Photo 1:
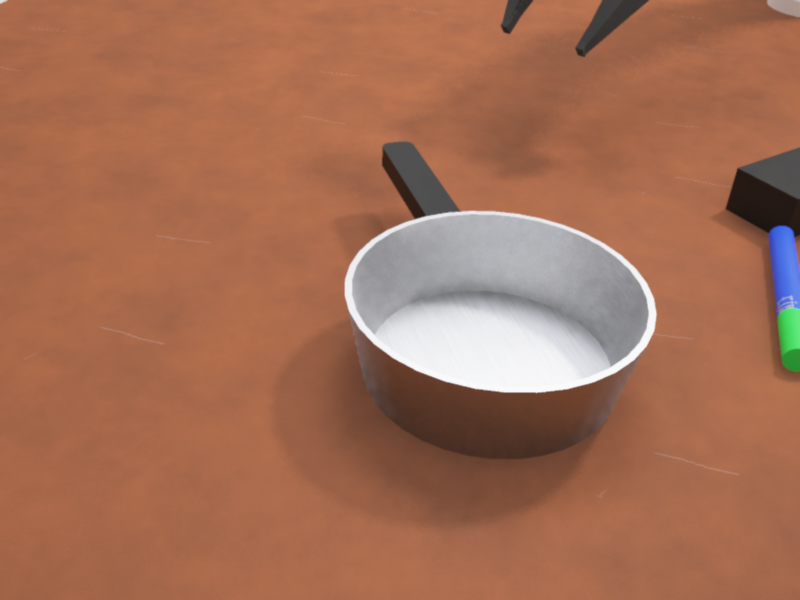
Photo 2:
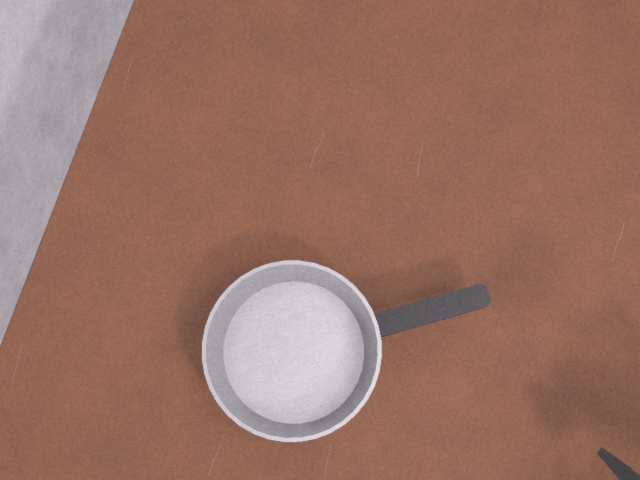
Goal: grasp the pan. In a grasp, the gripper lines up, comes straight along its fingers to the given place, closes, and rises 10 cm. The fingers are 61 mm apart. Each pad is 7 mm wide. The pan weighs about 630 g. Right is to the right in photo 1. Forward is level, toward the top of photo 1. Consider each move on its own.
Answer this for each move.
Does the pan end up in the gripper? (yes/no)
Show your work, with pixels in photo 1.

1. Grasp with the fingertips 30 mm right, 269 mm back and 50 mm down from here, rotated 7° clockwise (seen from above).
Open fingertips: (602, 279) and (695, 330)
Their height above the table: 37 mm
Way in: a finger hits the pan at (605, 253).
Answer: no

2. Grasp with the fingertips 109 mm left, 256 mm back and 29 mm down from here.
Open fingertips: (354, 229) and (439, 272)
Their height above the table: 58 mm
Way in: clear.
Between the pads: nothing. They close 4 mm short of it.
Answer: no
